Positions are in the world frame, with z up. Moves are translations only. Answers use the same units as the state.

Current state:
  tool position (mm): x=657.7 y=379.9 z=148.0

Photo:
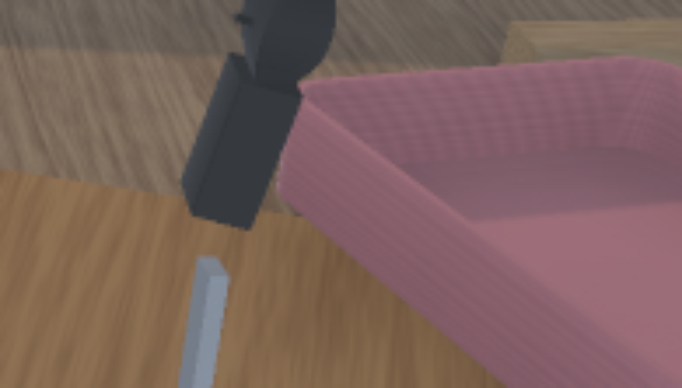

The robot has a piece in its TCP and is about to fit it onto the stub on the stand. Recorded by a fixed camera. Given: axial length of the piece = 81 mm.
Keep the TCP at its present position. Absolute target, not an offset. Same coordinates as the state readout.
x=657.7 y=379.9 z=148.0
